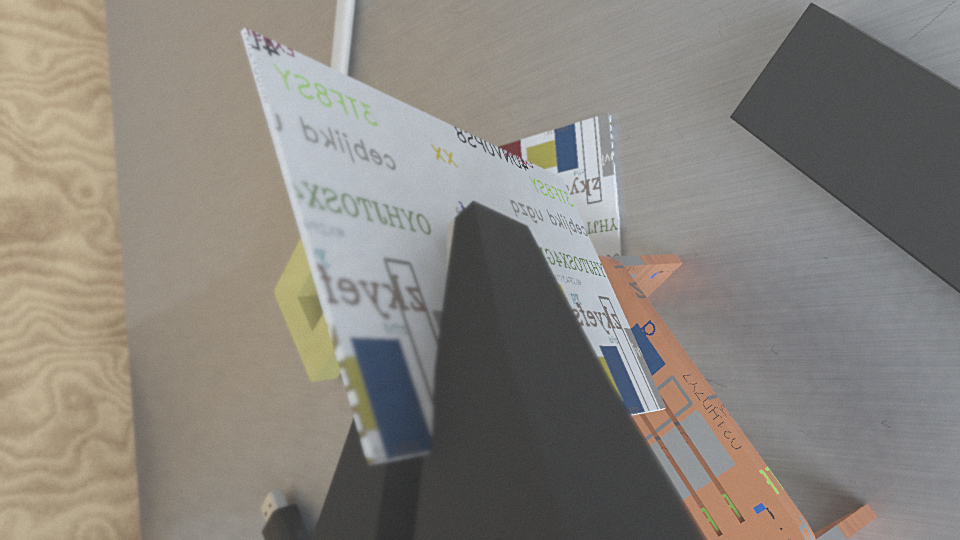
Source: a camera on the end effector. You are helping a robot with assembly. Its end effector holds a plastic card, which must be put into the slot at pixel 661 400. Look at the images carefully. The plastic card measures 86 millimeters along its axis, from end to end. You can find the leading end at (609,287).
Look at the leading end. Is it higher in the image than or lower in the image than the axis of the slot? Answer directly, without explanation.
Higher

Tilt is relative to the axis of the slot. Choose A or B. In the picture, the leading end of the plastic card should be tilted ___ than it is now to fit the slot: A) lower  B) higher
B

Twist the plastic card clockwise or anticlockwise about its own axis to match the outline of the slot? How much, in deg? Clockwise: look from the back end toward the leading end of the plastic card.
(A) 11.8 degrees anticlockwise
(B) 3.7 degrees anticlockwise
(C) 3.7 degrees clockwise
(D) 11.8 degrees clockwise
A

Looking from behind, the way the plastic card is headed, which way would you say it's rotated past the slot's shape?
Clockwise.

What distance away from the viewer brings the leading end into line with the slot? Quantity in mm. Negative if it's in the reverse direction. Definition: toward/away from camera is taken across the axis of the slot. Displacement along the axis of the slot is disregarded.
-3

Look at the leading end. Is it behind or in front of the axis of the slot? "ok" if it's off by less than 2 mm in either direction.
Behind

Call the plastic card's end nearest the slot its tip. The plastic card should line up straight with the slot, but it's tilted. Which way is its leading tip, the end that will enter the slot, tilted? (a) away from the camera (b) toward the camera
a

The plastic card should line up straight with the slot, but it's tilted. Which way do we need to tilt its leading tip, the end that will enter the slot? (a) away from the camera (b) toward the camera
b

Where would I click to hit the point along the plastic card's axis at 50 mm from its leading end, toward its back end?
(479,259)

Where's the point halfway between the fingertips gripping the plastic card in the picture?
(465,240)

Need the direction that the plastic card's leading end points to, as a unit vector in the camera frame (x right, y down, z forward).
[0.54, 0.10, 0.83]

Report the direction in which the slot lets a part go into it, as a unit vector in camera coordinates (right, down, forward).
[0.74, -0.03, 0.67]

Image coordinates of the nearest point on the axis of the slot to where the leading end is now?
(646,404)

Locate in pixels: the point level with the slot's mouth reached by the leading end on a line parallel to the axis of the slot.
(625,285)
